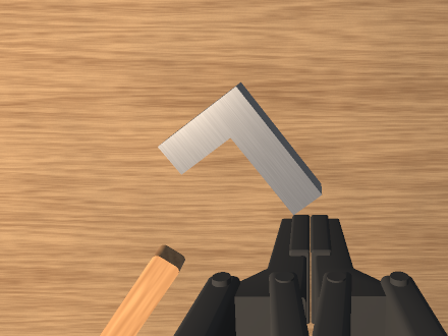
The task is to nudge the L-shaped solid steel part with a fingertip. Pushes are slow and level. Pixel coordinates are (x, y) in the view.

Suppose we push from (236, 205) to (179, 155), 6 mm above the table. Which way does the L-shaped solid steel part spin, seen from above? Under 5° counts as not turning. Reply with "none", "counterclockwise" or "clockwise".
clockwise
